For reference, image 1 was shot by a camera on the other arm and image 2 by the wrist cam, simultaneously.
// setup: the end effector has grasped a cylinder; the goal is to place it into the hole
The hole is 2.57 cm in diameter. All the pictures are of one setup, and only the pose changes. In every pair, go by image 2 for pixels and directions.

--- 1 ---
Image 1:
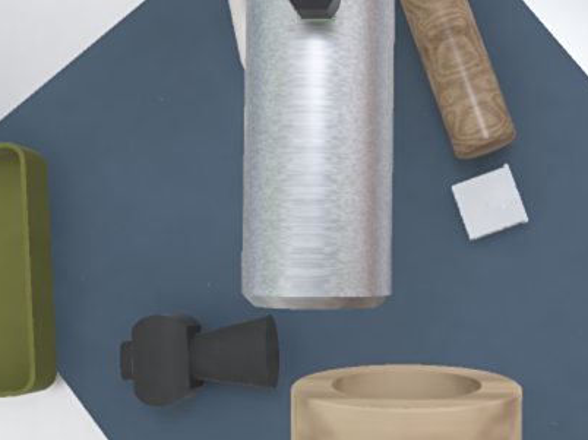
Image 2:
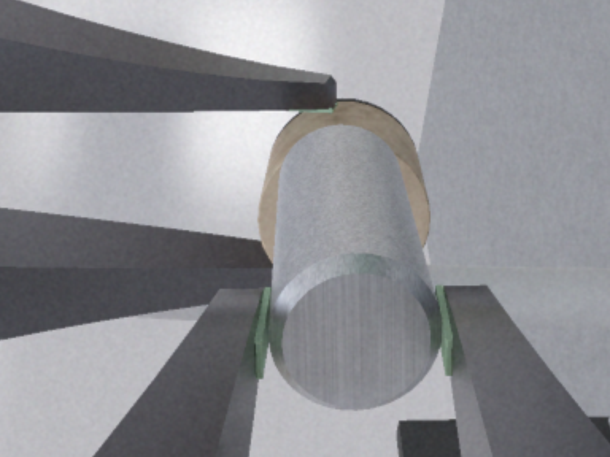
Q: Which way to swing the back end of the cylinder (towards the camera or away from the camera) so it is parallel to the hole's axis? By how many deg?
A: 0°

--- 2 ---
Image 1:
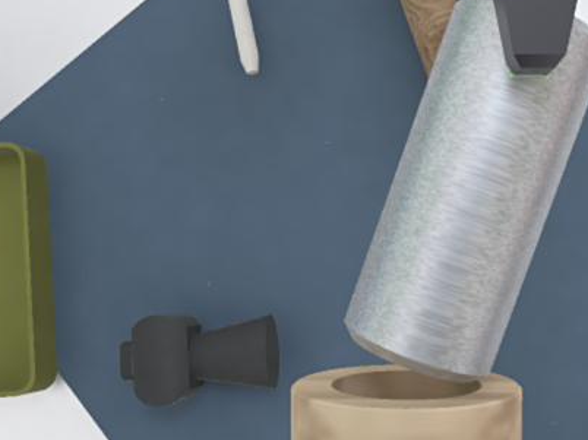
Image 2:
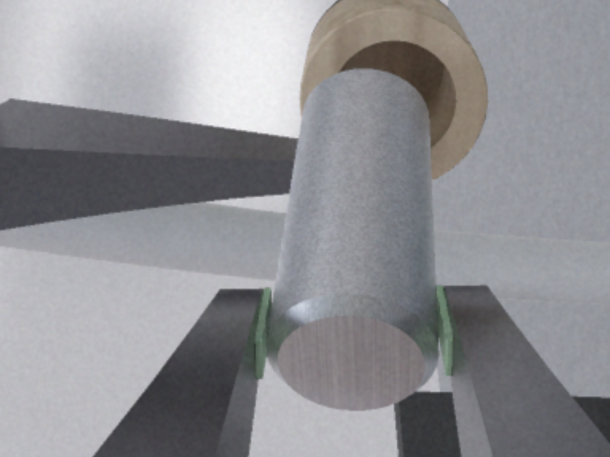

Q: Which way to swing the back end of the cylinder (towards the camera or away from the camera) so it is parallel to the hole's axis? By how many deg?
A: Towards, 19°

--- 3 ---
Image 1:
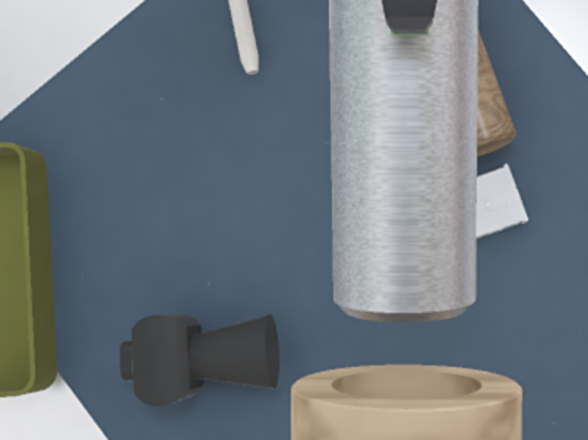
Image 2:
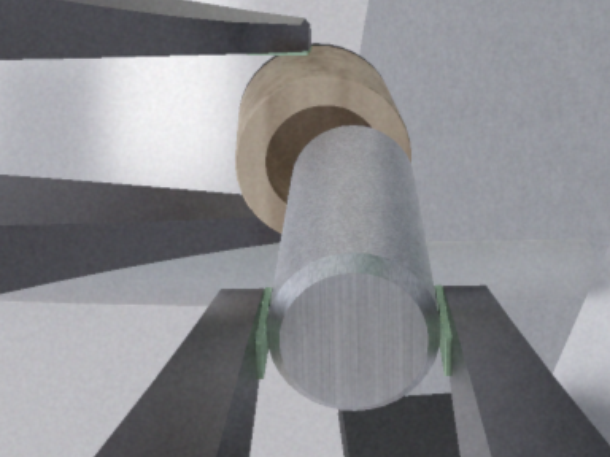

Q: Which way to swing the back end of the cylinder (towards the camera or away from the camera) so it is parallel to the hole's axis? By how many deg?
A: Away, 2°

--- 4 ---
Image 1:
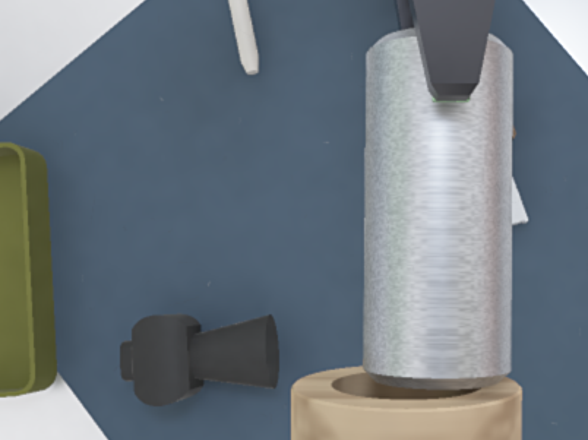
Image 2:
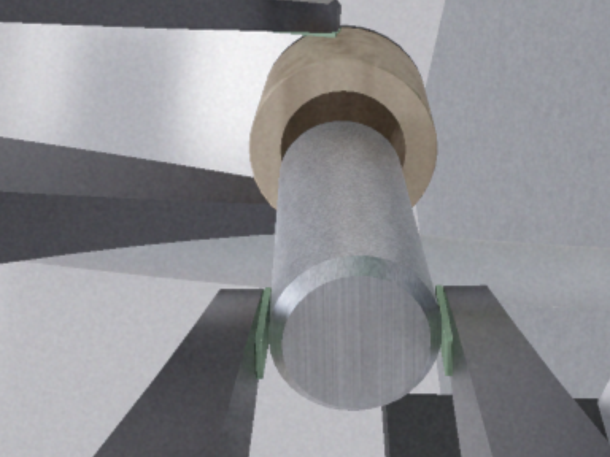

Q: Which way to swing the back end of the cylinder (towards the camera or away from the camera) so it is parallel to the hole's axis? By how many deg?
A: 0°

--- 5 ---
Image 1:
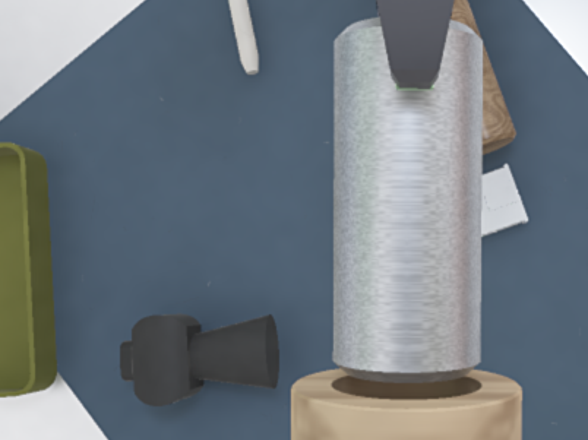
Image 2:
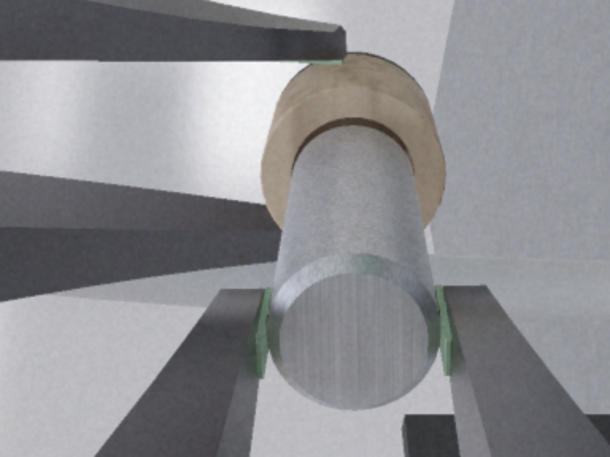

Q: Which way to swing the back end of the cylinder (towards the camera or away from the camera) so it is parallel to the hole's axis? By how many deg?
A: 0°
